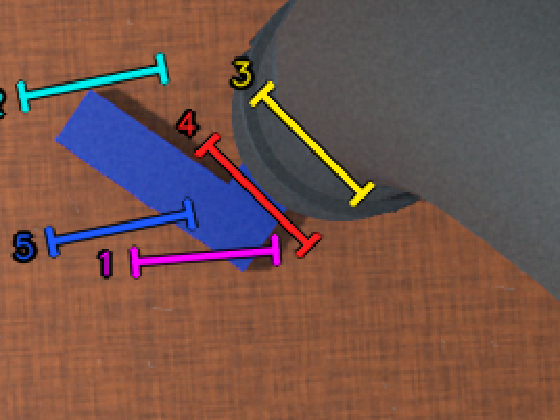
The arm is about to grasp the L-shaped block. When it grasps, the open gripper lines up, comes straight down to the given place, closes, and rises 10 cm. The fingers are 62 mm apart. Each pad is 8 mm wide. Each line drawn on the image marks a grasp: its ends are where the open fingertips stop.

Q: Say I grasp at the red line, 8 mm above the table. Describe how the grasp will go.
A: It's held firmly, and lifts cleanly.
